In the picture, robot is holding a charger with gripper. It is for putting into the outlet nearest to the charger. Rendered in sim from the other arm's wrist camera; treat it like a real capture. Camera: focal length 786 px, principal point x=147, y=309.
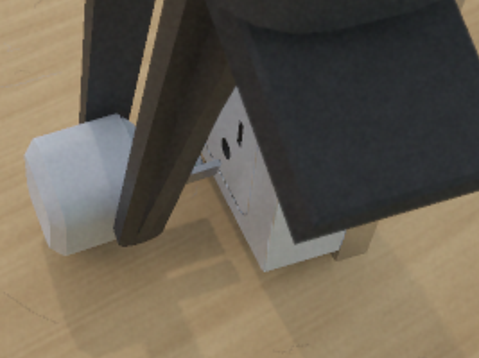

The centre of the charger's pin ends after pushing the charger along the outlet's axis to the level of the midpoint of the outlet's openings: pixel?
x=223, y=146

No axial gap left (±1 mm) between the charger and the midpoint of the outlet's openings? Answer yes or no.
No

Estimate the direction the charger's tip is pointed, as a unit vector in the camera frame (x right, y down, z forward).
[0.93, -0.33, 0.17]

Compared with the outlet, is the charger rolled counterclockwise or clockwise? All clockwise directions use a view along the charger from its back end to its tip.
Clockwise

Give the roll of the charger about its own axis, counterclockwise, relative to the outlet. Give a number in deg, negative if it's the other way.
-21

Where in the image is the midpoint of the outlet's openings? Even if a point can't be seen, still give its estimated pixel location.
x=227, y=131

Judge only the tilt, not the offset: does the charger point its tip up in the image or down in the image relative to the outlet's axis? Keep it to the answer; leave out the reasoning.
Up

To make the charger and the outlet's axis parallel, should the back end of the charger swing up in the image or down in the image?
Up

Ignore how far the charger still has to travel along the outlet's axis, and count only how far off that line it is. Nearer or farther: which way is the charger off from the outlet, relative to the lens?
Farther

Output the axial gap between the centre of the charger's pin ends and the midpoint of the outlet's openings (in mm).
5.0 mm

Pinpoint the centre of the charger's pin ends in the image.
x=204, y=151

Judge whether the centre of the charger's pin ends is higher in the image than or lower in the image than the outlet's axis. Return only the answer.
Lower

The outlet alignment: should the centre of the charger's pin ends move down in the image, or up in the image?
Up
